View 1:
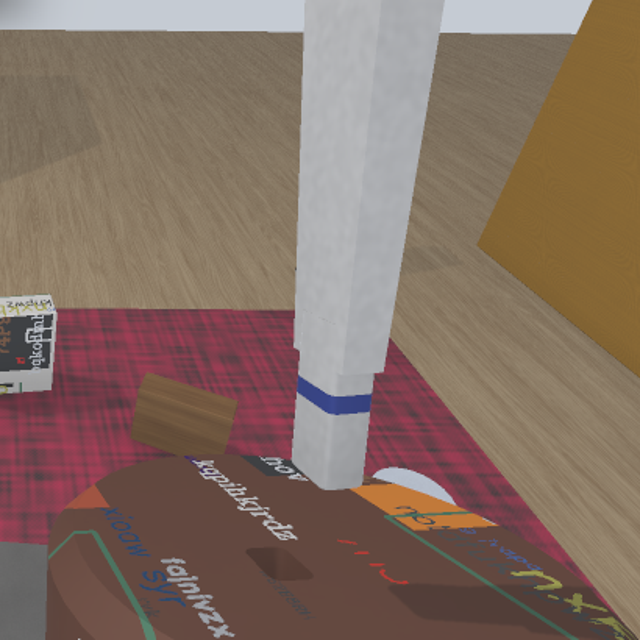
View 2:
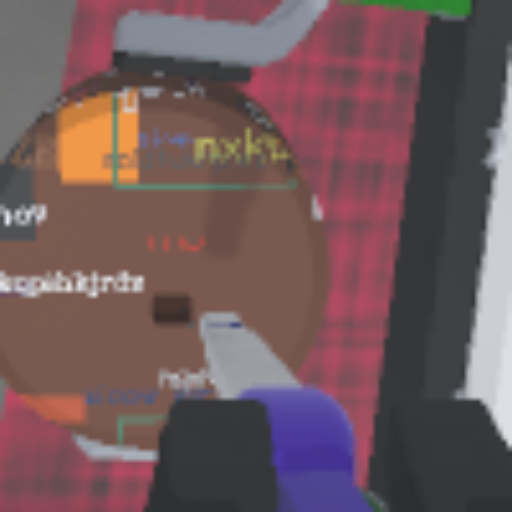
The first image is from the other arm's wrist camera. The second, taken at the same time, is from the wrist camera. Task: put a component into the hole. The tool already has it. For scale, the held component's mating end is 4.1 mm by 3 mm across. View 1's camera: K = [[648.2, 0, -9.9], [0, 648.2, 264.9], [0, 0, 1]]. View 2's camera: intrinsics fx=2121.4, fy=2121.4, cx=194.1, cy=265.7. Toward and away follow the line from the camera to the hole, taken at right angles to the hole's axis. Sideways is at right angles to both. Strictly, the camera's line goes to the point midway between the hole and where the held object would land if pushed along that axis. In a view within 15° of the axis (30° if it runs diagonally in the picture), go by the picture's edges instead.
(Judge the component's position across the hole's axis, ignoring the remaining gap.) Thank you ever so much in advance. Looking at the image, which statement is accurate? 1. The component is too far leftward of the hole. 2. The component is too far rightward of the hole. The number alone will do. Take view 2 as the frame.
2

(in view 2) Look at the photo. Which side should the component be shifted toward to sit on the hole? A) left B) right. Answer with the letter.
A

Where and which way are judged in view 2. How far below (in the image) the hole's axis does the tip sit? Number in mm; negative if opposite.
+0.2

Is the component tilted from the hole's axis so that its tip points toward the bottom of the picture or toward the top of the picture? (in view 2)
up

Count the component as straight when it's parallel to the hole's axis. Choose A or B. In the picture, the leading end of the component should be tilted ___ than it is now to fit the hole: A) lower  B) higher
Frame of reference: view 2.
A

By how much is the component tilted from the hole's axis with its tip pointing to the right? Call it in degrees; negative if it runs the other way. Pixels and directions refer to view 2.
-7.2

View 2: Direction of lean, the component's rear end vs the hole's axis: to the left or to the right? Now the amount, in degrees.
right, 7.2 degrees
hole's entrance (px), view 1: [278, 563]
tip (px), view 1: [325, 473]
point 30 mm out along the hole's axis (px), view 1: [301, 174]
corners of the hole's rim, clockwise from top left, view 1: [241, 548], [282, 546], [318, 578], [273, 581]
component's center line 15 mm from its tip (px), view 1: [345, 259]
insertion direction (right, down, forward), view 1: [-0.02, 1.00, 0.09]
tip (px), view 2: [218, 325]
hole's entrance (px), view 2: [172, 308]
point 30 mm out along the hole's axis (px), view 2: [170, 360]
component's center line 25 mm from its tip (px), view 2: [253, 385]
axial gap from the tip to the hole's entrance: 9.4 mm
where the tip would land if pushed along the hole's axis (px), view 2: [217, 310]
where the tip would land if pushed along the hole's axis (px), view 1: [316, 604]

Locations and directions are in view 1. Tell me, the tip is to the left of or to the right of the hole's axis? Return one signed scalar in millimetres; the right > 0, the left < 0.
+2.7

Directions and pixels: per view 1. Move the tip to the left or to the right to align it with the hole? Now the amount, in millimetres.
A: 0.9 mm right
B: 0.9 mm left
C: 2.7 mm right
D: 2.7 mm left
D
